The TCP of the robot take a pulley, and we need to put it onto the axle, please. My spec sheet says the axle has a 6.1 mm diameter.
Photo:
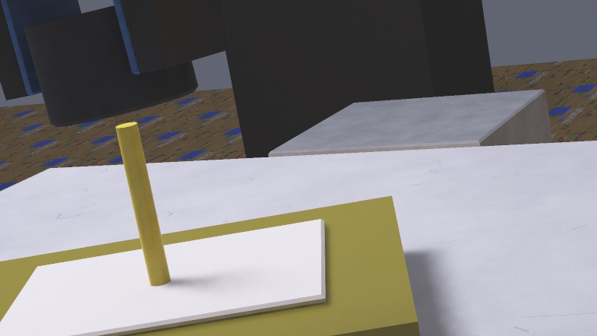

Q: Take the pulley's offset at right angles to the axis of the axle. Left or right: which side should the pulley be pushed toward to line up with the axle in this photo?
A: left

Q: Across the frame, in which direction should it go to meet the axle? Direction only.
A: left

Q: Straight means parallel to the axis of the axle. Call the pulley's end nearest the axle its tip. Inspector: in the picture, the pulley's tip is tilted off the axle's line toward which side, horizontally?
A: Right

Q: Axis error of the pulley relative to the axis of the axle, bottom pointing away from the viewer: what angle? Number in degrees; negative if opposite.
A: -6

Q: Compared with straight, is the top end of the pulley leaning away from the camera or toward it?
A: Away

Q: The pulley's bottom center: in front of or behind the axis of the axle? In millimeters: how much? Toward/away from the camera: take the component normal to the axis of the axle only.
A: In front, 84.7 mm

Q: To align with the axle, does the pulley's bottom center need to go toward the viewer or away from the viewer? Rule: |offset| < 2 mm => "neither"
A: Away
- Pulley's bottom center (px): (125, 108)
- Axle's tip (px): (126, 125)
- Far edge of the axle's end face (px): (125, 123)
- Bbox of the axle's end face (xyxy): [115, 122, 137, 128]
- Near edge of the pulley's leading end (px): (126, 113)
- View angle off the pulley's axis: 86°
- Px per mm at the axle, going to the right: 3.6
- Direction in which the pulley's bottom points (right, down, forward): [0.24, 0.96, 0.17]
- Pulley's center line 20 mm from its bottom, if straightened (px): (105, 14)
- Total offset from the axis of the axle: 84.7 mm
